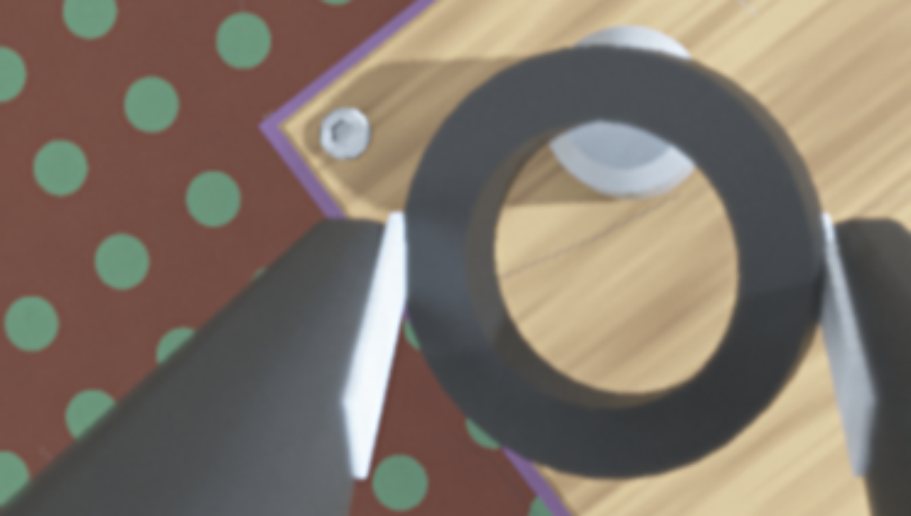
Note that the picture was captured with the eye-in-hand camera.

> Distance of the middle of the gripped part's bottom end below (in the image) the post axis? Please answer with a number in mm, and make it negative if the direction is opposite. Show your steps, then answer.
Bottom at (622, 257), post at (623, 106)
Gap along the axis ≈ 16.2 mm
Pushed straight on, it lands at (632, 259)
Its miss has a component of 153.2 px down in the image
Scale that way ≈ 10.91 px/mm
Offset = 153.2 / 10.91 = 14.0 mm
Answer: +14.0
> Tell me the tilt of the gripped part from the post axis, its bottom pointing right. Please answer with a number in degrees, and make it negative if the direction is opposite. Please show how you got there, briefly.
Bottom at (622, 257)
10 mm back along its center line: (580, 273)
If it were straight, that would be at (614, 256)
The difference has a component of 34.5 px left
At about 13.44 px/mm, that's 34.5 / 13.44 = 2.6 mm
Its upper end leans asin(2.6 / 10) = 15° that way, so its bottom points right
Answer: +15
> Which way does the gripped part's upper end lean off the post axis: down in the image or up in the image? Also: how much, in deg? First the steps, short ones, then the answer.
Bottom at (622, 257)
10 mm back along its center line: (580, 273)
If it were straight, that would be at (614, 256)
The difference has a component of 17.1 px down in the image
At about 13.49 px/mm, that's 17.1 / 13.49 = 1.3 mm
Its upper end leans asin(1.3 / 10) = 7° that way, so its bottom points up in the image
Answer: 7° down
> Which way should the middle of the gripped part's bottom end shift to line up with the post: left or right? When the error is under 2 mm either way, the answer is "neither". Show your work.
Bottom at (622, 257), post at (623, 106)
Gap along the axis ≈ 16.2 mm
Pushed straight on, it lands at (632, 259)
Its miss has a component of 8.9 px right
Scale that way ≈ 10.87 px/mm
Offset = 8.9 / 10.87 = 0.8 mm
Answer: neither
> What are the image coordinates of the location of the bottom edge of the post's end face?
(623, 169)
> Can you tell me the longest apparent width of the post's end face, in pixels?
126
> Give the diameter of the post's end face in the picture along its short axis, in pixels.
123
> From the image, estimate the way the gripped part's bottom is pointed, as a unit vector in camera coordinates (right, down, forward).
[0.32, -0.15, 0.94]
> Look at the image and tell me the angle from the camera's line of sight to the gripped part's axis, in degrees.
19
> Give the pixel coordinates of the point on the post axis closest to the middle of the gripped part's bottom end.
(612, 83)
